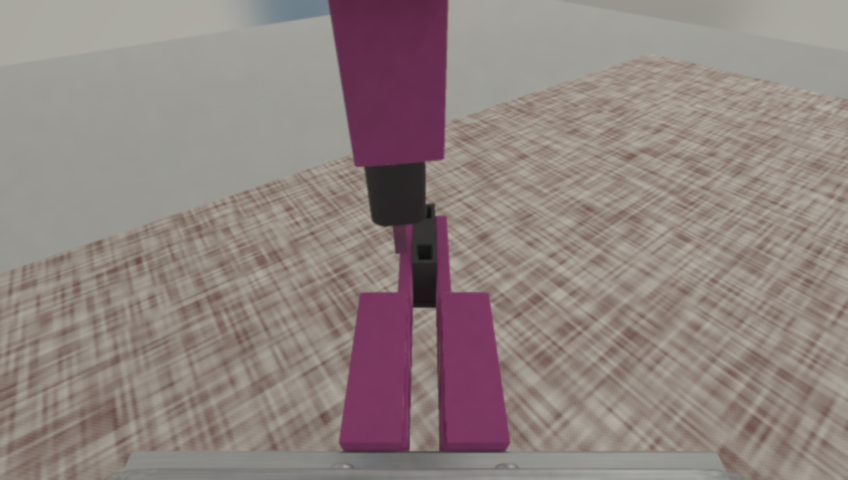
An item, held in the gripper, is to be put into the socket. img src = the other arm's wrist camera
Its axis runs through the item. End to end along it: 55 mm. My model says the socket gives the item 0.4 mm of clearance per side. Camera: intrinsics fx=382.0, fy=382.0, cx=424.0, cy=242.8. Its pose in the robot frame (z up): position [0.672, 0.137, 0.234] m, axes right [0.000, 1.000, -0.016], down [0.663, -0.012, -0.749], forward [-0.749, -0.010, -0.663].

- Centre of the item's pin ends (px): [397, 226]
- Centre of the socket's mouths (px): [424, 230]
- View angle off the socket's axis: 50°
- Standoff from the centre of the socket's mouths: 1 mm
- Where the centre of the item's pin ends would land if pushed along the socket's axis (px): [397, 227]

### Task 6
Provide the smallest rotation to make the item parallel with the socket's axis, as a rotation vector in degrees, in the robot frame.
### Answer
[-1, -2, 0]

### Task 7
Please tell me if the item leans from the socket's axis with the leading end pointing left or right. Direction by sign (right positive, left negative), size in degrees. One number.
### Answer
1

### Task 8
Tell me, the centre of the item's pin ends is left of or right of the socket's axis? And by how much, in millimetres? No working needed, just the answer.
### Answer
9 mm left

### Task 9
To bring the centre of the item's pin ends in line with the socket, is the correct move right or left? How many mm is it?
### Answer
9 mm right

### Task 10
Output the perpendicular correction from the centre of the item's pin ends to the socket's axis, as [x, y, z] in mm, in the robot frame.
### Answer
[1.5, 9.4, -0.1]

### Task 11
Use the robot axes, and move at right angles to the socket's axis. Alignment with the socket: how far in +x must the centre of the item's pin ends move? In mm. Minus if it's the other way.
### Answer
1

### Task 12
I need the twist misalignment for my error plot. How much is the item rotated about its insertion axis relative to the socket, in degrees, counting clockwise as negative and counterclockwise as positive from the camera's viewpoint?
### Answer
8°

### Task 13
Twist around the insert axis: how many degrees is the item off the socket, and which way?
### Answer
8°, counterclockwise

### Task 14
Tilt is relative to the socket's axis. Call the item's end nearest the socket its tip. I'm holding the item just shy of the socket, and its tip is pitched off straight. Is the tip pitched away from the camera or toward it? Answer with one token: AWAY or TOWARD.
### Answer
AWAY

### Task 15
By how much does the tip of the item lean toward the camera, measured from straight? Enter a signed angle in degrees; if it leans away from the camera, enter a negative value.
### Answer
-2°

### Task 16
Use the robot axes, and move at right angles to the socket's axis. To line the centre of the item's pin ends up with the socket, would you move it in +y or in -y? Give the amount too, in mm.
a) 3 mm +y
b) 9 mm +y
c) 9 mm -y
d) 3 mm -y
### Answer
b
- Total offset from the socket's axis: 10 mm
